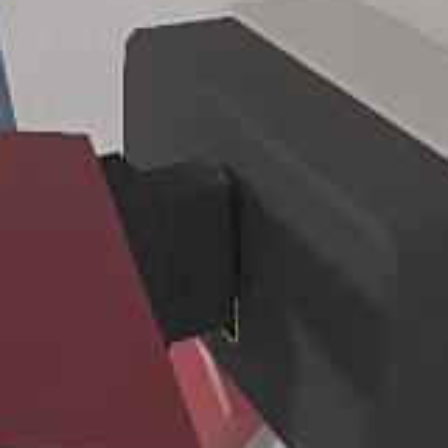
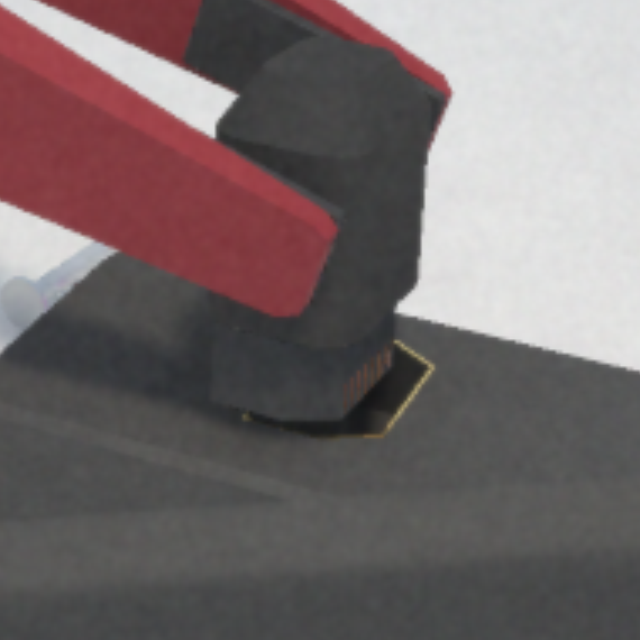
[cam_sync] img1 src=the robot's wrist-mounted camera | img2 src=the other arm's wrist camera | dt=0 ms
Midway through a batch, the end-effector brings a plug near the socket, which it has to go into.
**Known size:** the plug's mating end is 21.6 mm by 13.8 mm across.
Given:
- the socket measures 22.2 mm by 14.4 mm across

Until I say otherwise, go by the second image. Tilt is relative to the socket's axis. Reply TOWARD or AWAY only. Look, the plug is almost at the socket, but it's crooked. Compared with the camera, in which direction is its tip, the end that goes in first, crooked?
TOWARD
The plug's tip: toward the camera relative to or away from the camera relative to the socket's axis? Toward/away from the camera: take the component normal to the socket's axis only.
Toward
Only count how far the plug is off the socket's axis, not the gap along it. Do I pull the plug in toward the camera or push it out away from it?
Push it out away from the camera, 3.0 mm.
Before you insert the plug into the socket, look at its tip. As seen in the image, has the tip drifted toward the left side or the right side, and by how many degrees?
The left side, 1.8 degrees
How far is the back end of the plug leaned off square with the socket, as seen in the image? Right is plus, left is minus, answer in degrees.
1.8°
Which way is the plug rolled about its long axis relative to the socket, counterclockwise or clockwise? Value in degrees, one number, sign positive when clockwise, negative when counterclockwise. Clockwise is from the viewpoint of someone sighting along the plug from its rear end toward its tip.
+0.5
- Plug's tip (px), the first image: (210, 231)
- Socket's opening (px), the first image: (215, 247)
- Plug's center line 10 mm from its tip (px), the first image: (141, 250)
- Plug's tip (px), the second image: (309, 379)
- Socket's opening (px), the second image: (346, 384)
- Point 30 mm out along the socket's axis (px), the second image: (354, 140)
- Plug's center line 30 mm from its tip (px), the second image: (325, 121)
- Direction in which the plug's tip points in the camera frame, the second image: [-0.05, 0.98, 0.20]
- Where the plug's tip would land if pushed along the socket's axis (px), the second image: (308, 397)
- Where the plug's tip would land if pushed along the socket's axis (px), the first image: (225, 228)
